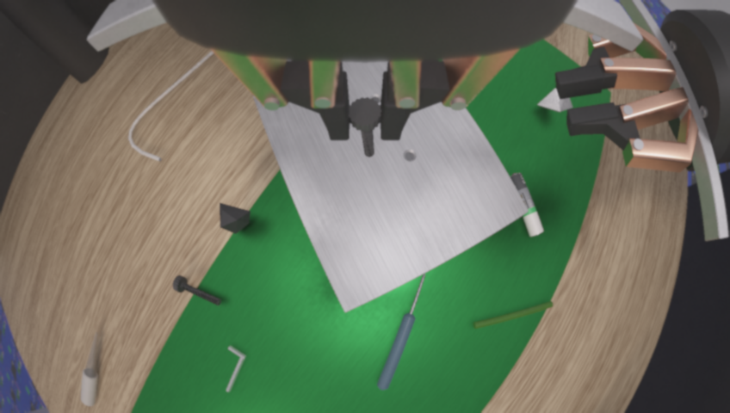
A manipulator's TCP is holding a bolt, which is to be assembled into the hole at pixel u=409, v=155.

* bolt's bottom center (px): (369, 152)
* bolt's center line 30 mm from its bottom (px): (365, 121)
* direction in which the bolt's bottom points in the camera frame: [0.06, 0.22, 0.97]
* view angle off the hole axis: 25°
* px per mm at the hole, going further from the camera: 1.5
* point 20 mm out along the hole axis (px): (415, 140)
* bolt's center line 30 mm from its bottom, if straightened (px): (369, 120)
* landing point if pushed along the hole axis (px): (369, 173)

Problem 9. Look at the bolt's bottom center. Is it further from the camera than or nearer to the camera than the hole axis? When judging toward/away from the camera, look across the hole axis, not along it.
nearer

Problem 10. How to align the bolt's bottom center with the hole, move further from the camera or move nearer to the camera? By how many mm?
further, 15.7 mm

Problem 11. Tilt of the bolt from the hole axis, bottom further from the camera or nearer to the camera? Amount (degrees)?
further, 1°

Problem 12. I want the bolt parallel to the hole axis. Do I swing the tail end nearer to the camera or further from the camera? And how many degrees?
further, 1°
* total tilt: 3°
